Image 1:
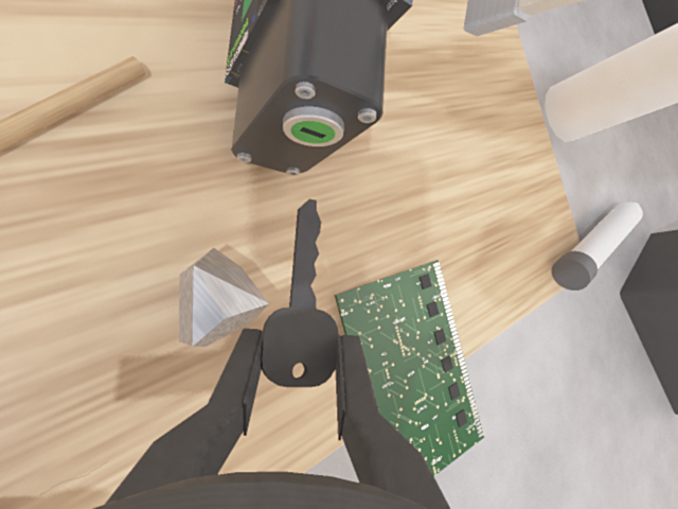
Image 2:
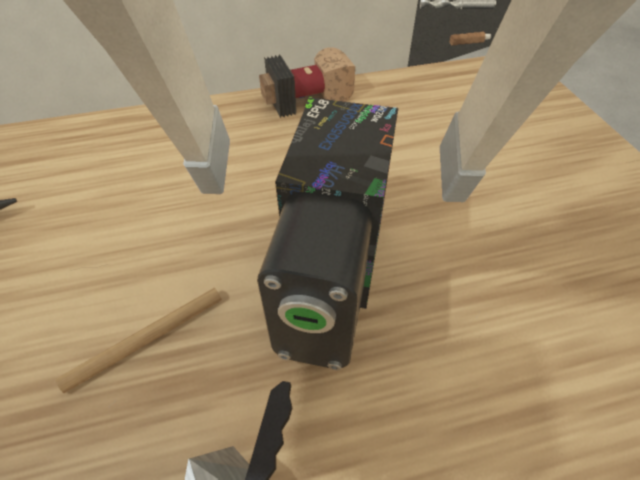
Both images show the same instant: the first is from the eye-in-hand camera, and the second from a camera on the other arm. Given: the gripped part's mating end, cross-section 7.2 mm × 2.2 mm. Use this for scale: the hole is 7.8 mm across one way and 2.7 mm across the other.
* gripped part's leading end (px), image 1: [311, 200]
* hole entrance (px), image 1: [313, 132]
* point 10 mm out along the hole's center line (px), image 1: [310, 164]
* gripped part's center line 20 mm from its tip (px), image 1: [306, 271]
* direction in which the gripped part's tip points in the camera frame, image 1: [0.07, -0.98, 0.17]
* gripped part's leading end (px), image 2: [287, 383]
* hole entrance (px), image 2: [305, 319]
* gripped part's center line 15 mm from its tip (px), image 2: [271, 440]
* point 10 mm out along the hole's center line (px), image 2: [297, 348]
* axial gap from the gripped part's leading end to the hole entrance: 21.5 mm
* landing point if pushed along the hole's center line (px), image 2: [305, 314]
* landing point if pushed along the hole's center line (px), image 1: [317, 129]

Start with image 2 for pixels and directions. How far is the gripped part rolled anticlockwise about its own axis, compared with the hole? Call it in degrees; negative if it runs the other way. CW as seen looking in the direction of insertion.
8.2

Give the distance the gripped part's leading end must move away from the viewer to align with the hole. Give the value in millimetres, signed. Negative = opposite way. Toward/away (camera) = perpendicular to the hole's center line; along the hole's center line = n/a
2.7

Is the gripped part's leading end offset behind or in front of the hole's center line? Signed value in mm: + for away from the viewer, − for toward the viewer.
-2.7

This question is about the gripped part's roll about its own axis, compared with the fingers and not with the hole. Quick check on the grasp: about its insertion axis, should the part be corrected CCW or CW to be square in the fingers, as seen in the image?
CCW

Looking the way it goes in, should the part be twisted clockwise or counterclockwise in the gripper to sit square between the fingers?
It should be twisted counterclockwise in the gripper.

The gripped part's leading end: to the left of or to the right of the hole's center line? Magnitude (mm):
left, 0.4 mm
